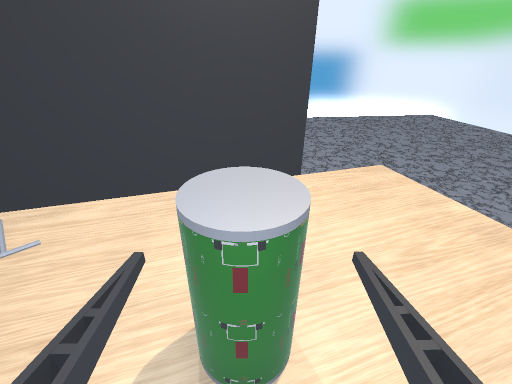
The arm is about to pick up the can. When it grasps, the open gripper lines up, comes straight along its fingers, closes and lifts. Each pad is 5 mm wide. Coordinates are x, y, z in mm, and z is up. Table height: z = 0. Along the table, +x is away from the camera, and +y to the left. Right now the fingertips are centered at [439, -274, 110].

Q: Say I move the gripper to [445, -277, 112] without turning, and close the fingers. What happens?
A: A finger catches its edge, and pushes it aside.

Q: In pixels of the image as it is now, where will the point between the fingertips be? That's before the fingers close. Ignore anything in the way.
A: [255, 245]

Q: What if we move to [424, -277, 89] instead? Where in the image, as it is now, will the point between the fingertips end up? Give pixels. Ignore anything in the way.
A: [255, 324]

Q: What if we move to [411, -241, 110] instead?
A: [138, 319]

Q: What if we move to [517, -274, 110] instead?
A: [252, 176]

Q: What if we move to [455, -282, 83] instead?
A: [265, 275]

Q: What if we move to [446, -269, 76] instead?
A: [238, 300]

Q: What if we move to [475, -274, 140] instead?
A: [251, 156]

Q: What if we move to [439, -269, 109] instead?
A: [236, 259]
